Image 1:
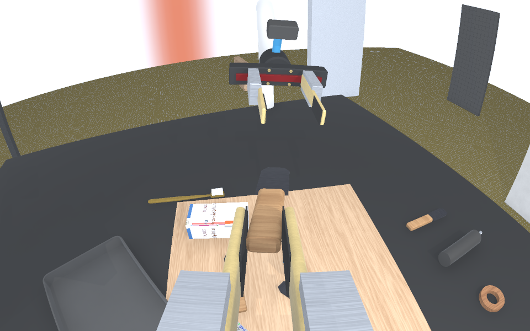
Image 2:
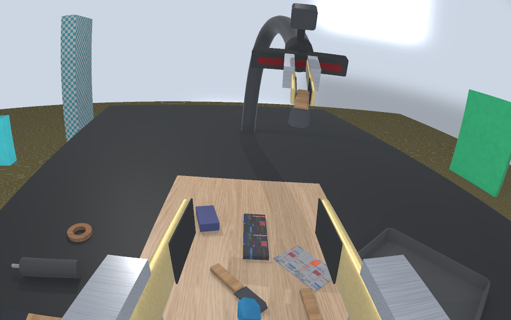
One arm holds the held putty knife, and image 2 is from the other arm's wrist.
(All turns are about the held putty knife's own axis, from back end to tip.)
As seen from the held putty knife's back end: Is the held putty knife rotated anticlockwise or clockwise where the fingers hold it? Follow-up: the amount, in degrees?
anticlockwise, 1°
